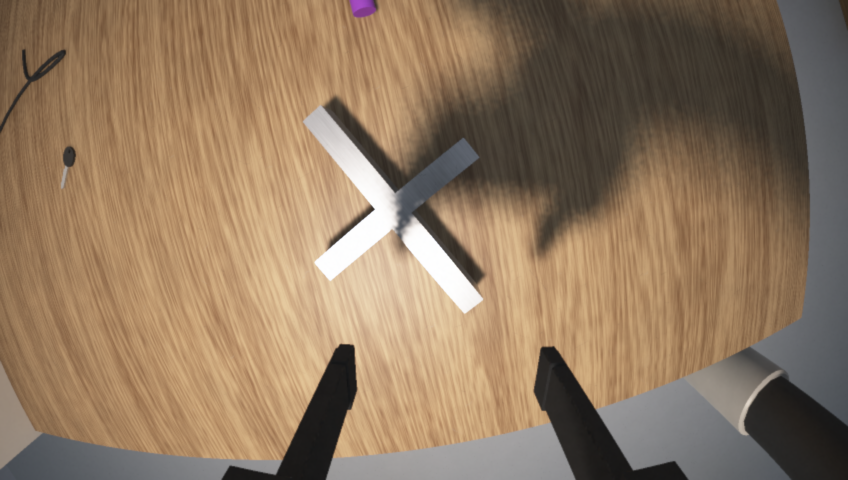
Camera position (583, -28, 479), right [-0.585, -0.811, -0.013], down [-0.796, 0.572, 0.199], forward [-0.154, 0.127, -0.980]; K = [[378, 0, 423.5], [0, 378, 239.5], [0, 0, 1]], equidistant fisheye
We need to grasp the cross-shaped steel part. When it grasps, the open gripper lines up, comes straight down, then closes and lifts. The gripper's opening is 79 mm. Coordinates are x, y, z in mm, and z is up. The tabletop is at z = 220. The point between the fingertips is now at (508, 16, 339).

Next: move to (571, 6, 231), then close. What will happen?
It's held firmly, and lifts cleanly.
